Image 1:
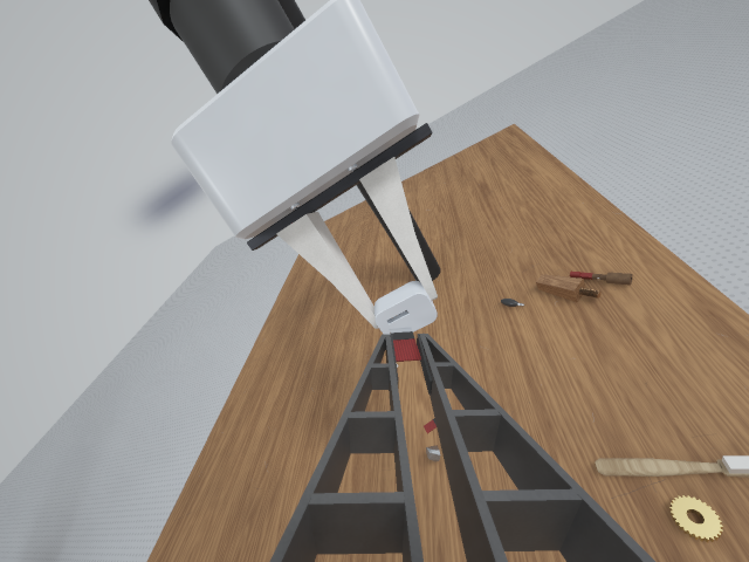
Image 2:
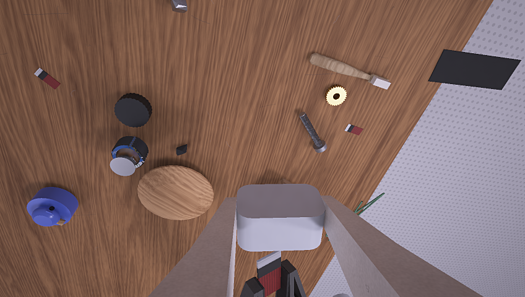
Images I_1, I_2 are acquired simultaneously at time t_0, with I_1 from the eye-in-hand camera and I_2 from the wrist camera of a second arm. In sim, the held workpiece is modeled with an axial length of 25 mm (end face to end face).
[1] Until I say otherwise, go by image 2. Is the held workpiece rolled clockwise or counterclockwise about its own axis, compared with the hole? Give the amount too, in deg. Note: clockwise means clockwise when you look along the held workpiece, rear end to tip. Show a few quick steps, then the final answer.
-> Across its tip, its midline runs from (257, 261) to (280, 249)
Matched to the hole, that would run from (255, 256) to (282, 254)
So it's rolled about 29° clockwise
Final answer: 29 degrees clockwise
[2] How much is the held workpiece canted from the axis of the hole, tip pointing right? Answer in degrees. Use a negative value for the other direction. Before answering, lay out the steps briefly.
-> Tip at (269, 255)
20 mm back along its center line: (269, 286)
If it were straight, that would be at (267, 288)
The difference has a component of 1.7 px right
At about 2.22 px/mm, that's 1.7 / 2.22 = 0.8 mm
Its rear end leans asin(0.8 / 20) = 2° that way, so its tip points left
Final answer: -2
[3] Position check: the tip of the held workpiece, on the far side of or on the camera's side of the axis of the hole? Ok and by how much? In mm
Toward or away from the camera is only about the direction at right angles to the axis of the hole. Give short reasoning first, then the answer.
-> Image 2: tip at (269, 255), hole at (269, 236)
Image 1: tip at (400, 328), hole at (397, 317)
Let g be the gap along the axis, d the offset away from image 2's camera, and s the offset to the right in image 2
s ≈ 0.1 mm
In image 2 it looks 7.6 mm out along the axis: 0.73 g - 0.68 d = 7.6
In image 1 it looks 6.1 mm out along the axis: 0.54 g + 0.75 d - 0.38 s = 6.1
Solving: g = 10.8 mm, d = 0.4 mm
Final answer: 0.4 mm to the far side
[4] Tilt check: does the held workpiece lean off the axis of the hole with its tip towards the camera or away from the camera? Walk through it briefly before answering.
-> Tip at (269, 255)
20 mm back along its center line: (269, 286)
If it were straight, that would be at (267, 288)
The difference has a component of 1.5 px away from the camera
At about 1.95 px/mm, that's 1.5 / 1.95 = 0.8 mm
Its rear end leans asin(0.8 / 20) = 2° that way, so its tip points towards the camera
Final answer: Towards
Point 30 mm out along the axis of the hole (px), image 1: (403, 351)
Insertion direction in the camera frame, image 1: [0.00, -0.42, 0.91]
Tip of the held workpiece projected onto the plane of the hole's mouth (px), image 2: (269, 235)
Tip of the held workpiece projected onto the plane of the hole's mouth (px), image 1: (398, 317)
